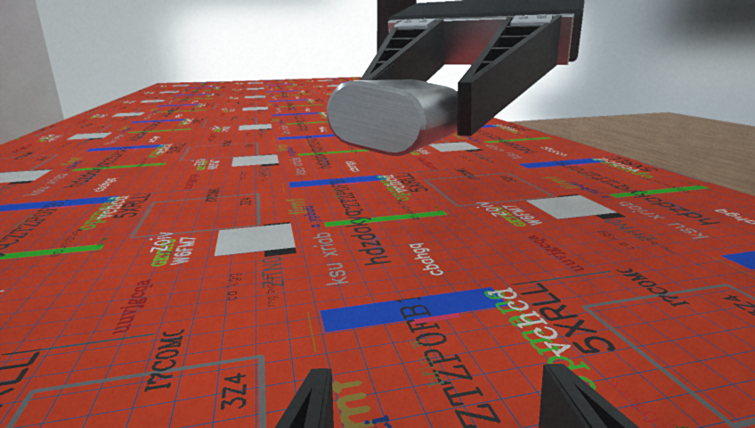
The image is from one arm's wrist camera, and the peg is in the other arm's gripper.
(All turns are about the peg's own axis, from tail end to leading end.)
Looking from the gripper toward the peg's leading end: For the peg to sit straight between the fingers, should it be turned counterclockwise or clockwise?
Clockwise
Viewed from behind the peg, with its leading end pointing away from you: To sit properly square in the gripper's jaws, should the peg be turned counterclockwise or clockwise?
Clockwise
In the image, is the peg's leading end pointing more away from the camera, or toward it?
Toward
